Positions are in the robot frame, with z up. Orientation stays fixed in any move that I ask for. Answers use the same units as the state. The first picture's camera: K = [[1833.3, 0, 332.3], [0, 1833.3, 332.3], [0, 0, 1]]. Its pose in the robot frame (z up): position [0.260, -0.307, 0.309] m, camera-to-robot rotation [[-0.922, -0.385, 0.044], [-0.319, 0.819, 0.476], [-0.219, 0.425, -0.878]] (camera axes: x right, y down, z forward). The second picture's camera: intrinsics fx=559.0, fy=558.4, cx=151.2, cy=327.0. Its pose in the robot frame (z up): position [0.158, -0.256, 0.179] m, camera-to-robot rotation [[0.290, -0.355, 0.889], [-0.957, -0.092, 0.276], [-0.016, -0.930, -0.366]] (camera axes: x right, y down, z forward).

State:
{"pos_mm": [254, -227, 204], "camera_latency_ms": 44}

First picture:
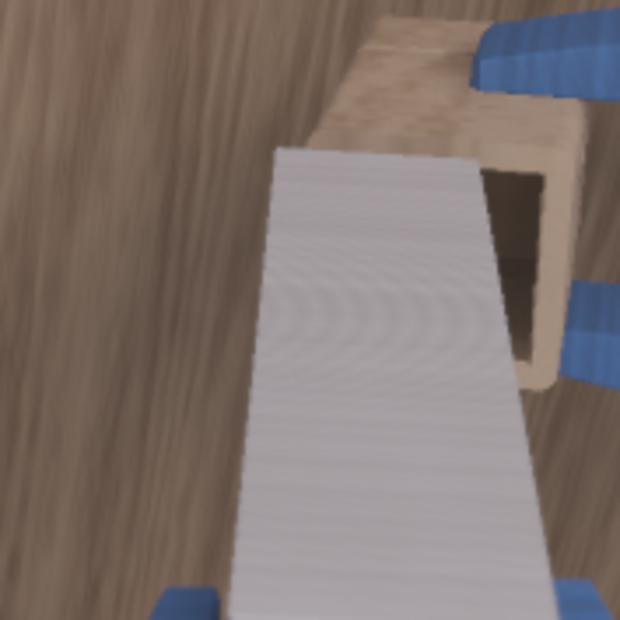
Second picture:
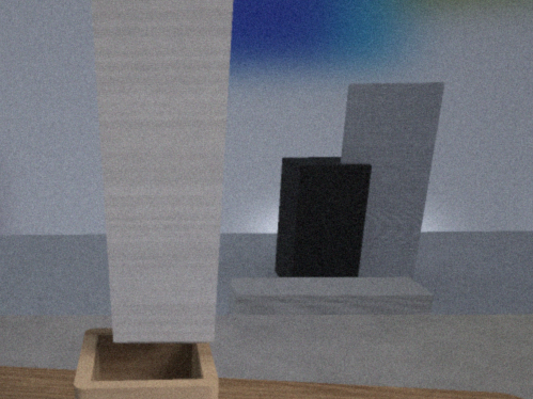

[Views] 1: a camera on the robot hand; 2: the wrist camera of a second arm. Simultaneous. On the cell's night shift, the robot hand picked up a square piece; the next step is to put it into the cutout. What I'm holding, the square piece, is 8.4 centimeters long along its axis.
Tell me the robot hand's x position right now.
254
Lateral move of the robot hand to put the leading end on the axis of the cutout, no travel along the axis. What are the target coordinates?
[247, -225, 204]
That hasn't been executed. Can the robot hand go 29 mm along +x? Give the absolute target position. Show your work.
Now at [254, -227, 204]
Move by [29, 0, 0]
x: 254 + 29 = 283
y: -227 + 0 = -227
z: 204 + 0 = 204
=> [283, -227, 204]
